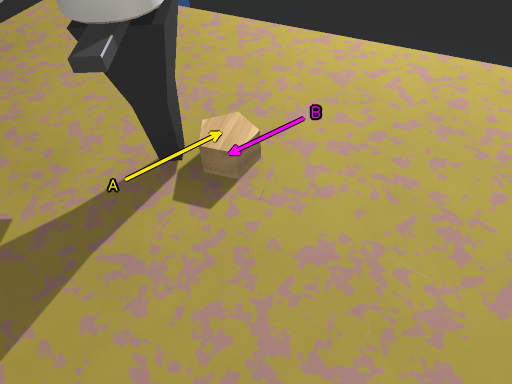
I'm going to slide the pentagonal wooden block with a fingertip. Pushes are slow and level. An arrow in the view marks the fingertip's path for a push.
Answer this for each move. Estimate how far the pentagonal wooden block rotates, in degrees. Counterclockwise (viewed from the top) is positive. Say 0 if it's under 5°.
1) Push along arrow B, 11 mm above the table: -42
